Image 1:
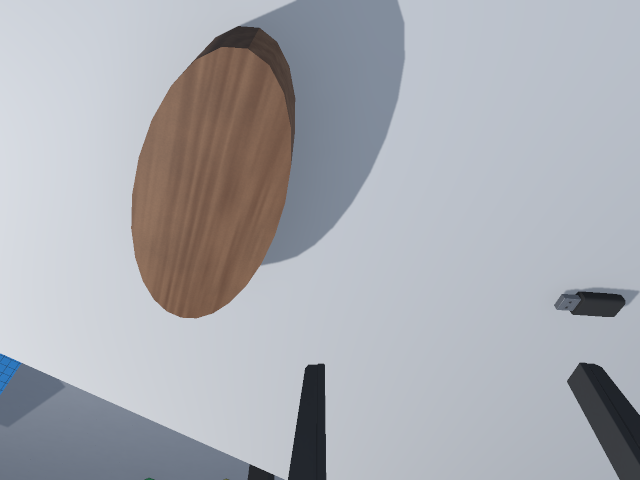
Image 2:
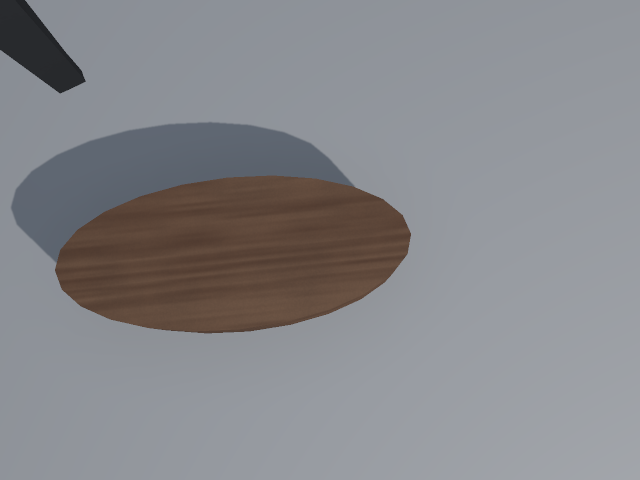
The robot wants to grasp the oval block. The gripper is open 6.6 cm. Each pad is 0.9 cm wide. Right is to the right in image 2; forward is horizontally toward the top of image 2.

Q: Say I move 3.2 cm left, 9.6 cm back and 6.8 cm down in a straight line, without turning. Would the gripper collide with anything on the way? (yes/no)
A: no
